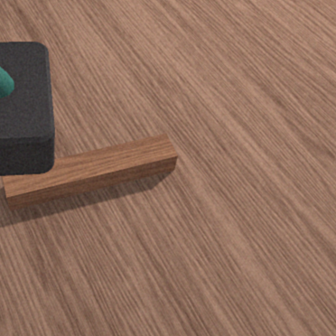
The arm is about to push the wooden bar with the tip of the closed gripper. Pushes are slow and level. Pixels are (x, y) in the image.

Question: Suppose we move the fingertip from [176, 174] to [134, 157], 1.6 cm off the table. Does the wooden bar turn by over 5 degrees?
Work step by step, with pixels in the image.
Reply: In the image, it goes mostly left.
The center of mass is at [90, 170].
The push's line passes above the center of mass.
Pushing left, above the center of mass, turns it counterclockwise.
Answer: Yes
